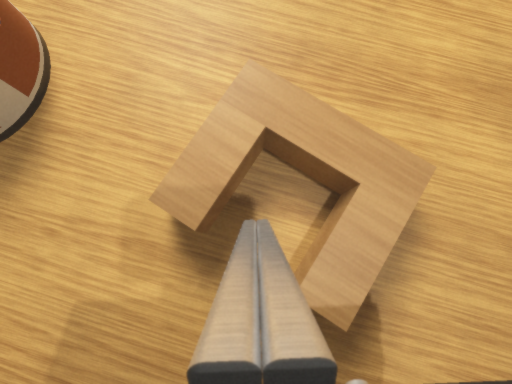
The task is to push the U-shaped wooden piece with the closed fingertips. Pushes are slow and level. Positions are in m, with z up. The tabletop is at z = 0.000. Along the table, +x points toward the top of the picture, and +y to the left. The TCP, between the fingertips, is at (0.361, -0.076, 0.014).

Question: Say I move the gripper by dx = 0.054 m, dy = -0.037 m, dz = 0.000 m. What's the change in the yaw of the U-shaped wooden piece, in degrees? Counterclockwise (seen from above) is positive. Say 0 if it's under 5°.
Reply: 0

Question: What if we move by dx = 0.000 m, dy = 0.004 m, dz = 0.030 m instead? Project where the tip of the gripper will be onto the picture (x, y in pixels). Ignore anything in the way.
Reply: (244, 233)

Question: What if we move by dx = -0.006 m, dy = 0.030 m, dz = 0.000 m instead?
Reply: (185, 251)

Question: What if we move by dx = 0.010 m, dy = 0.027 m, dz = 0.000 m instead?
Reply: (193, 213)
